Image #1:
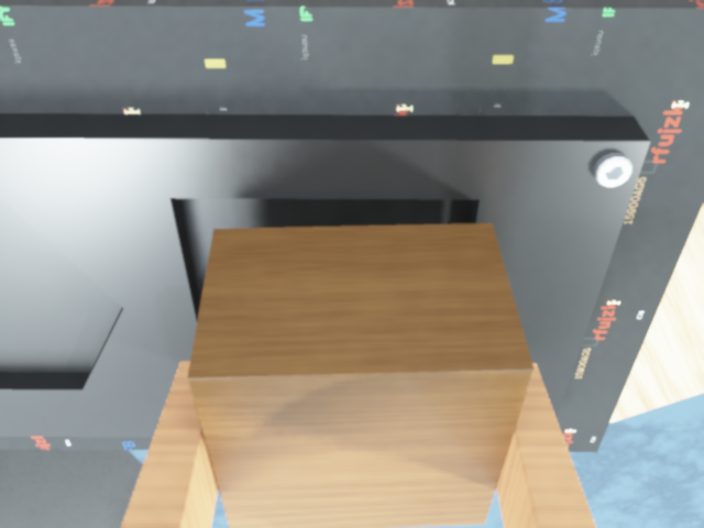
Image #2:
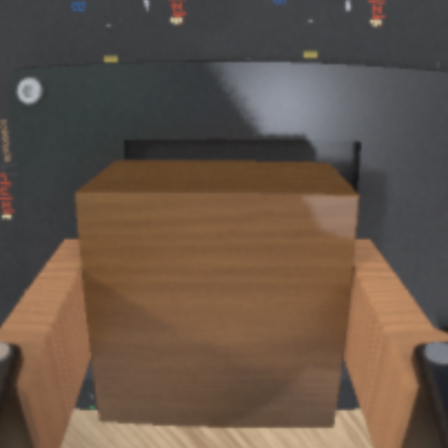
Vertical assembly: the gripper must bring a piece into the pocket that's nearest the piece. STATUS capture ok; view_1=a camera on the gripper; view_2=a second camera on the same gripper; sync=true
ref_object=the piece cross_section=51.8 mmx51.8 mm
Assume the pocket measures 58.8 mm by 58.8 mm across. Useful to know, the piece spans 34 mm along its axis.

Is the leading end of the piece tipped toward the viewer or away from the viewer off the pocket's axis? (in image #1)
toward
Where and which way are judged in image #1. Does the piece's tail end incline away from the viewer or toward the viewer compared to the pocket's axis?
away
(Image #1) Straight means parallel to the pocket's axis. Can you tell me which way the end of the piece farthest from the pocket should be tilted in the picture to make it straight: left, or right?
Left
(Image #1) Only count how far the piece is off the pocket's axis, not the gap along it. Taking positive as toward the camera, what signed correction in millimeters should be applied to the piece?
-1.5 mm
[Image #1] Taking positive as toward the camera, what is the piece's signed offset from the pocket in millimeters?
+1.5 mm
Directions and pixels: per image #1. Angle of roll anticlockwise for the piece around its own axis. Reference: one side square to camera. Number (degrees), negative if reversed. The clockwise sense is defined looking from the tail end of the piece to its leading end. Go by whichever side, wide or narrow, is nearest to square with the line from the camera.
-2.1
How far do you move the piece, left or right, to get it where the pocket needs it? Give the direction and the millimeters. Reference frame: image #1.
5.4 mm left
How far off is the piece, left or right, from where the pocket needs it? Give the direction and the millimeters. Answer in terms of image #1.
5.4 mm right
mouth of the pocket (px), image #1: (328, 309)
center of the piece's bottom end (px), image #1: (353, 317)
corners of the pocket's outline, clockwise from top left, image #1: (170, 198), (479, 199), (449, 394), (211, 393)
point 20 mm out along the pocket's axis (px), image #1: (324, 381)
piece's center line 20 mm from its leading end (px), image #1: (356, 395)
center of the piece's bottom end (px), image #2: (221, 261)
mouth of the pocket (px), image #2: (242, 251)
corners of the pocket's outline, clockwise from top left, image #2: (123, 140), (361, 141), (341, 344), (137, 345)
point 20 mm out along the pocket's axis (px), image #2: (246, 285)
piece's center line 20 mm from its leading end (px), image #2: (218, 294)
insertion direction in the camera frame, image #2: [0.00, -0.35, 0.94]
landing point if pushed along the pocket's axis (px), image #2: (221, 256)
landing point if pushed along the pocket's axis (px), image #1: (353, 305)
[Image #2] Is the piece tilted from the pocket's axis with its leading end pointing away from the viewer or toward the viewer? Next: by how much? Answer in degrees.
3.3° away
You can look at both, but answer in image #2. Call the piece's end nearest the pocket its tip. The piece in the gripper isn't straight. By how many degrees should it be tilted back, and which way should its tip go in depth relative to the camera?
3.3°, tip toward the camera
